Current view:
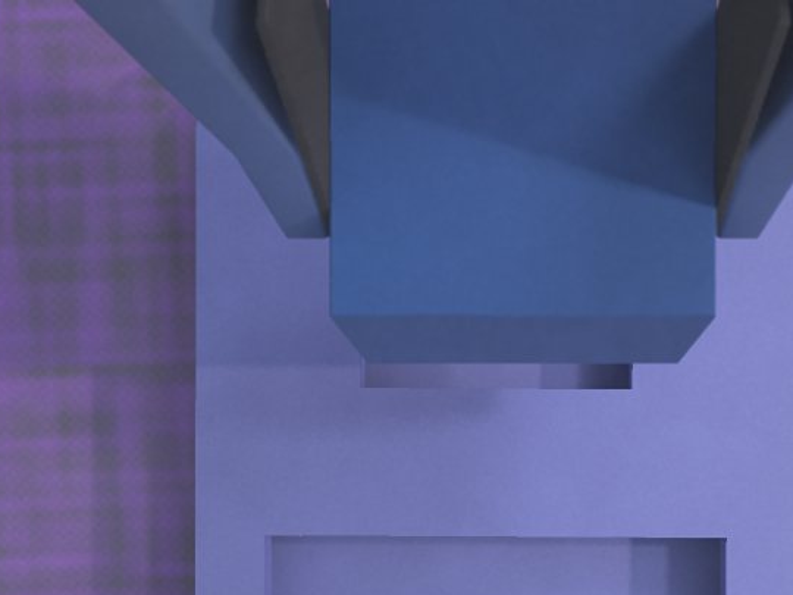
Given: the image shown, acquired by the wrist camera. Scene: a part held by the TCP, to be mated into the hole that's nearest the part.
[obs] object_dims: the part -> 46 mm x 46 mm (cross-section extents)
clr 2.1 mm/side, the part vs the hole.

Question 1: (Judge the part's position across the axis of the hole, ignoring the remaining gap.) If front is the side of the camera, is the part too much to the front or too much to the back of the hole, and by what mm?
Too much to the front, 4 mm.
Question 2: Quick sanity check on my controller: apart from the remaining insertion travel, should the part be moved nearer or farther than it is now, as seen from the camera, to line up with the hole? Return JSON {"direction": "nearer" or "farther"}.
{"direction": "farther"}
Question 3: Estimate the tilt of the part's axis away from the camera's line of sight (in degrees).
20°
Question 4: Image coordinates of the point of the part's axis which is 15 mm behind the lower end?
(522, 166)
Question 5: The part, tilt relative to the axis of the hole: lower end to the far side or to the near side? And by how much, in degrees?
0°
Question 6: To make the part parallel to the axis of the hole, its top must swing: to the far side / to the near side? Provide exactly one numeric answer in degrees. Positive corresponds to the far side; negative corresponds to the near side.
0
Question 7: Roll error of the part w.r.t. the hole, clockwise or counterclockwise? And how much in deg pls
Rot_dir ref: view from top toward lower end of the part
0°
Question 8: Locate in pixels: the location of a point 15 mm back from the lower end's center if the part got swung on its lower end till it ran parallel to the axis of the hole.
(522, 166)
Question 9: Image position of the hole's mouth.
(496, 251)
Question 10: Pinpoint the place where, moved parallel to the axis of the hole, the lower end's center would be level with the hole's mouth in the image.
(522, 275)
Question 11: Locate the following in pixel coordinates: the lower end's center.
(522, 207)
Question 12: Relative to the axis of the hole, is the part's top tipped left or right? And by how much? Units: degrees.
0°
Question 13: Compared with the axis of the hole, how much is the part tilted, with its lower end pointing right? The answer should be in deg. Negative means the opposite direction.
0
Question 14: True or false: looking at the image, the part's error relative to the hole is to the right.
True
